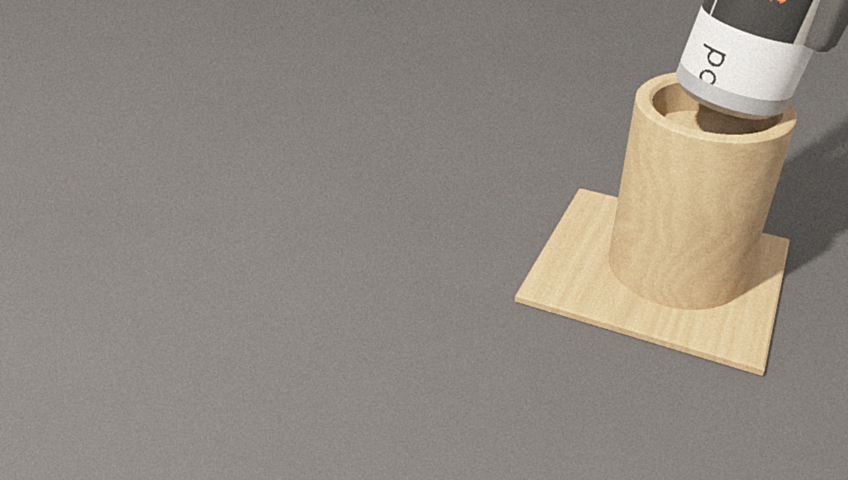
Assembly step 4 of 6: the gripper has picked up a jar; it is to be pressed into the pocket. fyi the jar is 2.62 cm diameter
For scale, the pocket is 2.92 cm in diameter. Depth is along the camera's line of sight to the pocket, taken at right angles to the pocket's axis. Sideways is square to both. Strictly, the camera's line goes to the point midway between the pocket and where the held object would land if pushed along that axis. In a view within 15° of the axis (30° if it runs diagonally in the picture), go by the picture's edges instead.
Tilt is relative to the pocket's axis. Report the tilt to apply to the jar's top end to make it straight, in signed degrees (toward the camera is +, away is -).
+7°
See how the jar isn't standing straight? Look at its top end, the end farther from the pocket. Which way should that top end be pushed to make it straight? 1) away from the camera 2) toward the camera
2
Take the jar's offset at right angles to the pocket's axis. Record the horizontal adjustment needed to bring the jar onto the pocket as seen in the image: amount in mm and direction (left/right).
2 mm left
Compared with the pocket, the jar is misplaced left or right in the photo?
Right
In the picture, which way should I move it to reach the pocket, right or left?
left
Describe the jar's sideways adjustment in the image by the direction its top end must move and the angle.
Left, 9°
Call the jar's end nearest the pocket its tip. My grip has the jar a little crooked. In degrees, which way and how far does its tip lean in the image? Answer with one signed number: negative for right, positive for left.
9°
